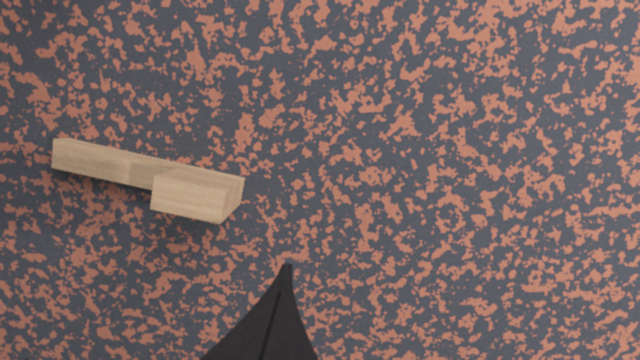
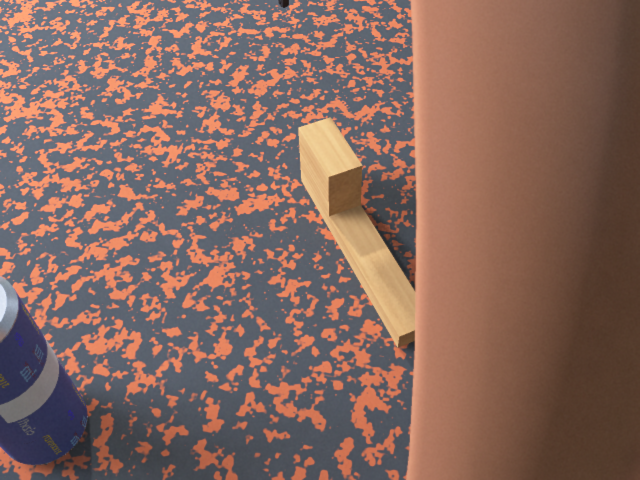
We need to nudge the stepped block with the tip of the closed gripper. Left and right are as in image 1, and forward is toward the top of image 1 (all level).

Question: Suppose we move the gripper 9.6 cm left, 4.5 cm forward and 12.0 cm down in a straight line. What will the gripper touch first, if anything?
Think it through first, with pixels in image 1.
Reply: Path of the gripper's tip: (287, 266) to (197, 160)
Height above the table: 11.9 cm to -0.1 cm
After 8.5 cm, a finger hits the stepped block at (224, 194).
Answer: The stepped block
